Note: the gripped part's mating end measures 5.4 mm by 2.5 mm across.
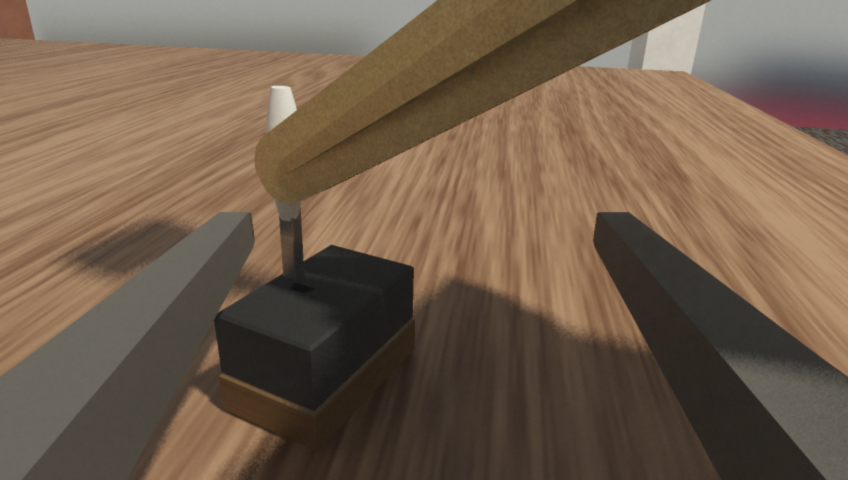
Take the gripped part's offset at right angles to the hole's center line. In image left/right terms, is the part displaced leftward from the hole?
Yes

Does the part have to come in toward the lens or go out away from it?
in

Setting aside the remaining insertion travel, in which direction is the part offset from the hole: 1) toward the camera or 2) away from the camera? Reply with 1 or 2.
2
